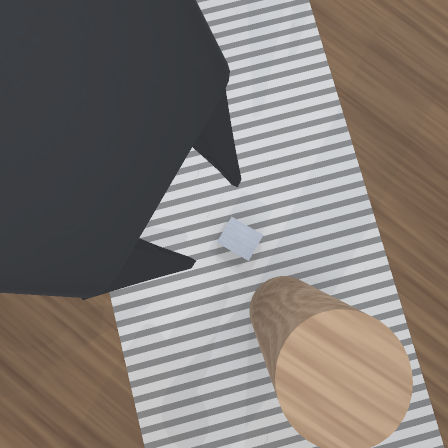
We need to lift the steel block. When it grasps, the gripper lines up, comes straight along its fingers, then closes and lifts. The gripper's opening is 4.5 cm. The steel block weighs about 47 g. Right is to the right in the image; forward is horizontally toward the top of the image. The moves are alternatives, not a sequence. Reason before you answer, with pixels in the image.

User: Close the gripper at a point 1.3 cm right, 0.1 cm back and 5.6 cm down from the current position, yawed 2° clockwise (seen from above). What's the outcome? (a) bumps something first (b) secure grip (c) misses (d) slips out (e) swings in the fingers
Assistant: Open fingertips: (218, 255) and (249, 204)
Their height above the table: -0.3 cm
Way in: a finger hits the table at (245, 201).
Answer: a

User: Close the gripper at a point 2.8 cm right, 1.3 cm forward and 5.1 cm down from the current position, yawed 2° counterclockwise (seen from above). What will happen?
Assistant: Open fingertips: (241, 236) and (268, 182)
Their height above the table: 0.3 cm
Way in: a finger hits the steel block at (233, 231).
Answer: A finger hits the steel block on the way in.
